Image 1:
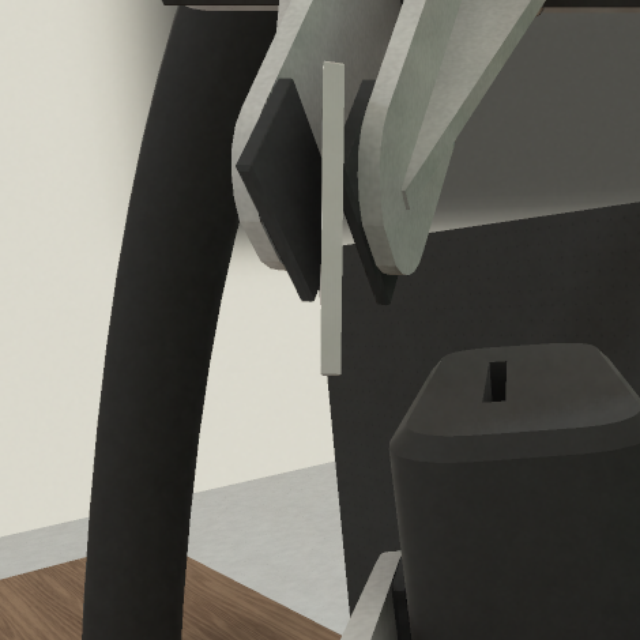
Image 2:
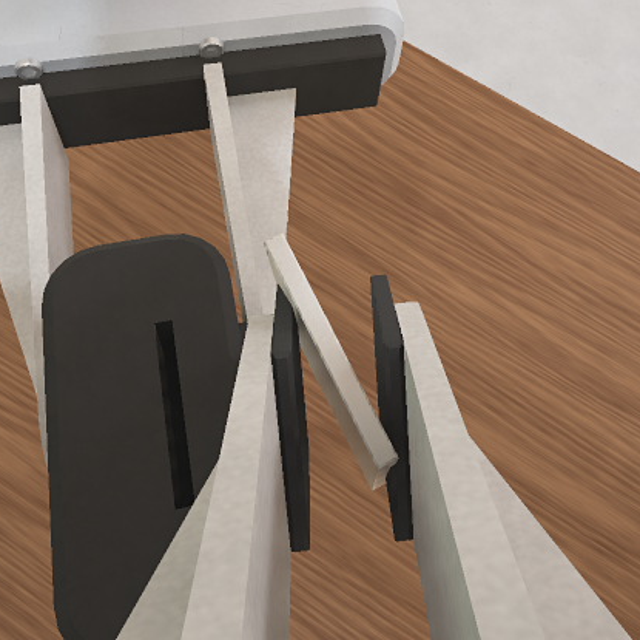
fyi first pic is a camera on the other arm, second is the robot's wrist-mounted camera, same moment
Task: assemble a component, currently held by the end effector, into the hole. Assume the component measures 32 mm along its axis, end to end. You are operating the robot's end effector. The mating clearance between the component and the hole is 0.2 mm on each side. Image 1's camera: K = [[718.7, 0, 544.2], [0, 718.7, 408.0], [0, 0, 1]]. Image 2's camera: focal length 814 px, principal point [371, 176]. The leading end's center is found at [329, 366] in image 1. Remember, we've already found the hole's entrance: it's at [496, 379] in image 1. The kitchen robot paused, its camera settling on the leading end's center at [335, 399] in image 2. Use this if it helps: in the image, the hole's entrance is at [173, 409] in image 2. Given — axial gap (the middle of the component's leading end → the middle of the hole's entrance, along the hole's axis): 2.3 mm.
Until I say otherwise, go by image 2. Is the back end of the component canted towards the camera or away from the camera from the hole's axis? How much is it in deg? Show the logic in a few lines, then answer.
Leading end at [335, 399]
30 mm back along its center line: [328, 348]
If it were straight, that would be at [355, 309]
The difference has a component of 34.5 px towards the camera
At about 9.82 px/mm, that's 34.5 / 9.82 = 3.5 mm
Its back end leans asin(3.5 / 30) = 7° that way, so its leading end points away from the camera
Answer: 7 degrees towards

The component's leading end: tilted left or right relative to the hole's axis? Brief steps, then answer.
Leading end at [335, 399]
30 mm back along its center line: [328, 348]
If it were straight, that would be at [355, 309]
The difference has a component of 31.8 px left
At about 10.24 px/mm, that's 31.8 / 10.24 = 3.1 mm
Its back end leans asin(3.1 / 30) = 6° that way, so its leading end points right
Answer: Right

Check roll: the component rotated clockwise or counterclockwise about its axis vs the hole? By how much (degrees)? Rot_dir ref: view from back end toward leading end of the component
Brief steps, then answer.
Across its leading end, its midline runs from [328, 403] to [342, 395]
Matched to the hole, that would run from [327, 401] to [343, 397]
So it's rolled about 15° counterclockwise
Answer: 15 degrees counterclockwise

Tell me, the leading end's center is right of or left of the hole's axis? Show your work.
Leading end at [335, 399], hole at [173, 409]
Gap along the axis ≈ 2.3 mm
Pushed straight in, it lands at [334, 404]
Its miss has a component of 161.0 px right
Scale that way ≈ 7.78 px/mm
Offset = 161.0 / 7.78 = 20.7 mm
Answer: Right

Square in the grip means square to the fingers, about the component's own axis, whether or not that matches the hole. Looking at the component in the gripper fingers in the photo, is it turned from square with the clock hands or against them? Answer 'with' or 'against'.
against
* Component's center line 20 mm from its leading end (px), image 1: [330, 199]
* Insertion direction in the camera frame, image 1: [0.06, 0.97, 0.24]
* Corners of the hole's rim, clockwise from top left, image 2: [154, 323], [172, 319], [195, 505], [175, 509]
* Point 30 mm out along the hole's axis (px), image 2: [142, 322]
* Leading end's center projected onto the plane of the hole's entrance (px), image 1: [331, 384]

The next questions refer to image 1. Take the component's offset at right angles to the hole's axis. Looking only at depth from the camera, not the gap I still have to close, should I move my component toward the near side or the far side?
Toward the near side.

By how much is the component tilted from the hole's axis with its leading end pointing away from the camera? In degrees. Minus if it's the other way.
-5

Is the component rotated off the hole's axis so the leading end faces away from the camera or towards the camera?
Towards
